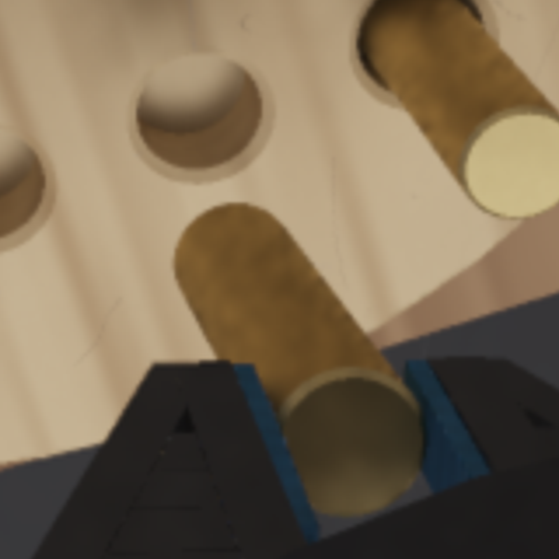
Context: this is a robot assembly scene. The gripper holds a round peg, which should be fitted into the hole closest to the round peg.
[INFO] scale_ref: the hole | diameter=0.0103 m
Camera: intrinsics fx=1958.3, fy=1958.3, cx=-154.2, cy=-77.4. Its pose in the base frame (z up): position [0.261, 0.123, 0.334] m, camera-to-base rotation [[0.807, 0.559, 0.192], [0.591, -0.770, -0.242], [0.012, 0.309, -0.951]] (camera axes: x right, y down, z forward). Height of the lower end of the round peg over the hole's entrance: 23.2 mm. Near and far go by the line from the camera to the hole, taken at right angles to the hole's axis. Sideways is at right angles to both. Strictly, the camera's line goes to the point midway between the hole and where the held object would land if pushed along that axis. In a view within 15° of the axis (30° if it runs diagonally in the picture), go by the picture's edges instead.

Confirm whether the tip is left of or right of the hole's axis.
Left
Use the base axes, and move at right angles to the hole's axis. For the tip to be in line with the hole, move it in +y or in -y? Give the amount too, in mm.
1.7 mm +y
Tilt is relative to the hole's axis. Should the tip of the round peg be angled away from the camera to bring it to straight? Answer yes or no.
no
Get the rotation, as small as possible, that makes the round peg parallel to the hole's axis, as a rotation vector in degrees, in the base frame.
[7, 6, 0]
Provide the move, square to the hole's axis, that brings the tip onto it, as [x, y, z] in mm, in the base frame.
[1.2, 1.7, 0.0]
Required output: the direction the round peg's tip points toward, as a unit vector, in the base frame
[0.10, -0.13, -0.99]
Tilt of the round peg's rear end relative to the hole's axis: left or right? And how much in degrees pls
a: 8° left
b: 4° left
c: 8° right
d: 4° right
d
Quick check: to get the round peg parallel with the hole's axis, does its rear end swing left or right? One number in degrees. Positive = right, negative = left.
-4
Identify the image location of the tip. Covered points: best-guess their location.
[233, 260]
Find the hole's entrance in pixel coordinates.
[201, 116]
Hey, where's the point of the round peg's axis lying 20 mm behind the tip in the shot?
[301, 367]
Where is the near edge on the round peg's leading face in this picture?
[211, 211]
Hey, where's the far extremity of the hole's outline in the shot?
[224, 169]
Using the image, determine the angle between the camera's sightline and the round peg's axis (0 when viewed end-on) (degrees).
22
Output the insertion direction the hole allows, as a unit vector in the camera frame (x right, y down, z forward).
[-0.01, -0.31, 0.95]
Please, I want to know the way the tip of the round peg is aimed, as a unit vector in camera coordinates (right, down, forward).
[-0.01, -0.15, 0.99]
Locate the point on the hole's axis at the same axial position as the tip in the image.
[262, 250]
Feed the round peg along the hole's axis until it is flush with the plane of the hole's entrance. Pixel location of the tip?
[176, 124]
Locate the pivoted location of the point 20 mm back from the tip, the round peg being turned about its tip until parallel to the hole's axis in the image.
[300, 417]
